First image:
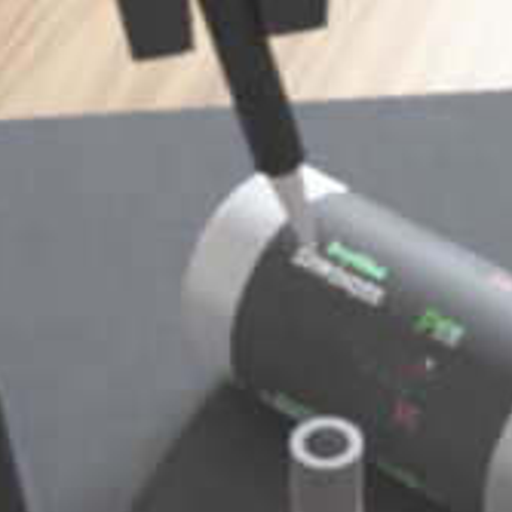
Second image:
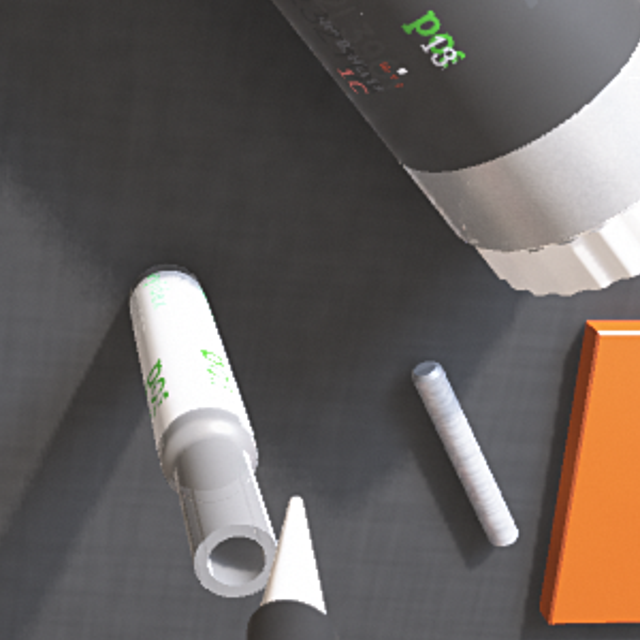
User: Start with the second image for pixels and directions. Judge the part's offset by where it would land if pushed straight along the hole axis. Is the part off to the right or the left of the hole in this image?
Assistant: The right
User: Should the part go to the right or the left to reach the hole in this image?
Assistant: The left
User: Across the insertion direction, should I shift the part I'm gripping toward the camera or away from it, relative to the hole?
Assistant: I should shift it away from the camera.
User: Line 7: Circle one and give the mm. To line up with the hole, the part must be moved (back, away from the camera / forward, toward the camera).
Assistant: Back, away from the camera, 24.9 mm
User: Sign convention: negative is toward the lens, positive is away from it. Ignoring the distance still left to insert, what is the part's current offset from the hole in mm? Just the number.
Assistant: -24.9
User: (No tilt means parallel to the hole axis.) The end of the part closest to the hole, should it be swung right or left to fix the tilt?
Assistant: It should be swung left.
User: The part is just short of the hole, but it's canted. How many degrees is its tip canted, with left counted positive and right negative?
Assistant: -14°
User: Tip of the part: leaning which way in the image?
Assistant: Right
